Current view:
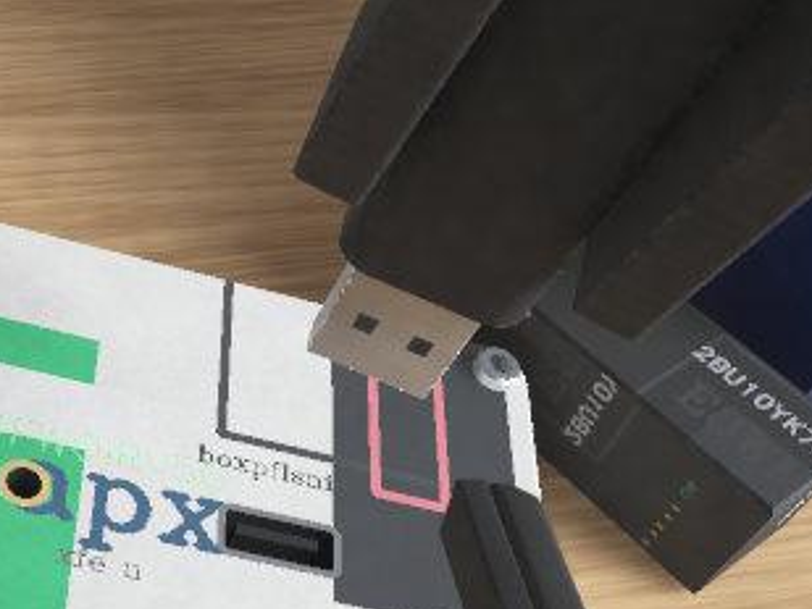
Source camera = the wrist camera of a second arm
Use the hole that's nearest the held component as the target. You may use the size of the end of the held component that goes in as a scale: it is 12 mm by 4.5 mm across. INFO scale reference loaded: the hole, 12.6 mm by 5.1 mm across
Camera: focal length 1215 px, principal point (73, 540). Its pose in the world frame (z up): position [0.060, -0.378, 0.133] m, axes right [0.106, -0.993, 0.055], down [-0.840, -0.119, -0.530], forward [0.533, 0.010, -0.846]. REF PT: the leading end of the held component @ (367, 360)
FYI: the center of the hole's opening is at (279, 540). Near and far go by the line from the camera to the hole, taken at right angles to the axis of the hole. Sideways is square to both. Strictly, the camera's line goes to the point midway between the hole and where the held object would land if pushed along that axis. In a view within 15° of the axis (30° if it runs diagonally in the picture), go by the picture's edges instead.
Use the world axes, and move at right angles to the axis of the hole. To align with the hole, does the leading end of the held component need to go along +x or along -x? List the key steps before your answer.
Move right ≈ 3.3 mm, along [-0.47, -0.87, -0.16]
Move farther from the camera ≈ -3.3 mm, along [0.88, -0.46, -0.08]
x: 3.3 × -0.47 + -3.3 × 0.88 = -4.5 mm
Final answer: -x
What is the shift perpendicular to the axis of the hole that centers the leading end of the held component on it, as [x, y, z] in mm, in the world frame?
[-4.5, -1.4, -0.2]
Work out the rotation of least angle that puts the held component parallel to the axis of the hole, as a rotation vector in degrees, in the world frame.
[-1, -3, -1]
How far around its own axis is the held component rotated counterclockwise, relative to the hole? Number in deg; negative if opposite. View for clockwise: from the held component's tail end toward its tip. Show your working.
Across its tip, its midline runs from (308, 336) to (426, 385)
Matched to the hole, that would run from (307, 345) to (426, 376)
So it's rolled about 12° clockwise
Final answer: -12
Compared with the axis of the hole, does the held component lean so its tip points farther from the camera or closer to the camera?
closer
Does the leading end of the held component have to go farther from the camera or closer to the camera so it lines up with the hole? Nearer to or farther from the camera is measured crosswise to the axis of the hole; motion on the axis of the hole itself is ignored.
closer
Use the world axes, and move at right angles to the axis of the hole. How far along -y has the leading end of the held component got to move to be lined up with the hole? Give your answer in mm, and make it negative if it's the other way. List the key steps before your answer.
Move right ≈ 3.3 mm, along [-0.47, -0.87, -0.16]
Move farther from the camera ≈ -3.3 mm, along [0.88, -0.46, -0.08]
y: 3.3 × -0.87 + -3.3 × -0.46 = -1.4 mm
Final answer: +1.4
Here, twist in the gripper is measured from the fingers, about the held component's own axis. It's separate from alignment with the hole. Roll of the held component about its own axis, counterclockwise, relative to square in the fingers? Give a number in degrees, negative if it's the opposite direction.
+2
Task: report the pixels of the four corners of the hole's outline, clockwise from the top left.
(225, 508), (333, 532), (334, 572), (224, 547)
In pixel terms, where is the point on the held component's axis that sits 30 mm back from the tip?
(548, 93)
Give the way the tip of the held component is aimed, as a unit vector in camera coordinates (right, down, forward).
[-0.25, 0.54, 0.80]
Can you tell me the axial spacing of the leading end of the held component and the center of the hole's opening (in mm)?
25.5 mm
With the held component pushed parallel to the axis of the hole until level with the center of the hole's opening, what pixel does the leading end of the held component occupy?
(268, 503)
